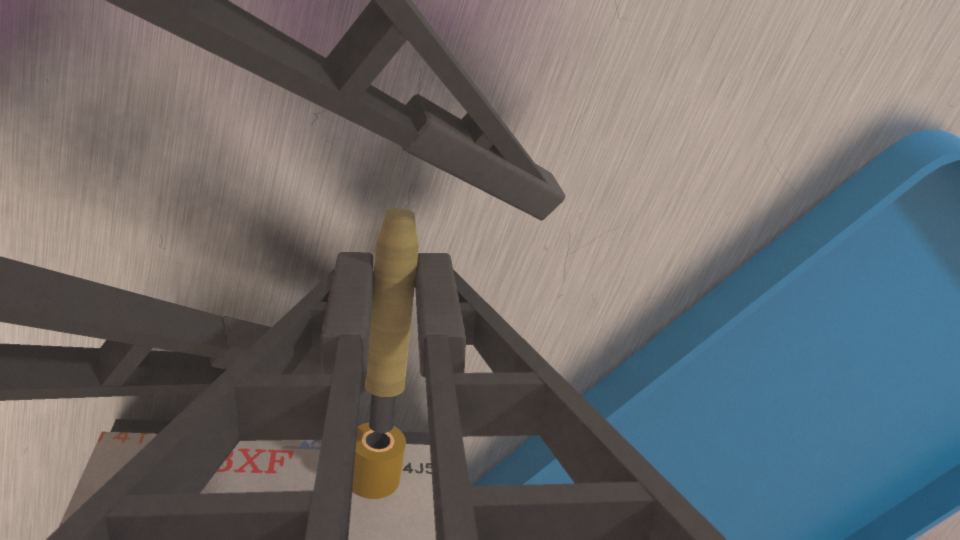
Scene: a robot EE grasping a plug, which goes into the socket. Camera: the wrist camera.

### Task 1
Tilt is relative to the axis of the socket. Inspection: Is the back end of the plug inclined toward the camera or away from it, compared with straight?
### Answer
The back end is inclined 6.9° away from the camera.
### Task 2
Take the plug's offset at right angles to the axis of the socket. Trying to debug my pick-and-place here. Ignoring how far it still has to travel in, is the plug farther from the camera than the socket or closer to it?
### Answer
Closer
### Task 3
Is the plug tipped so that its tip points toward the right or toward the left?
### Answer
Its tip points toward the right.
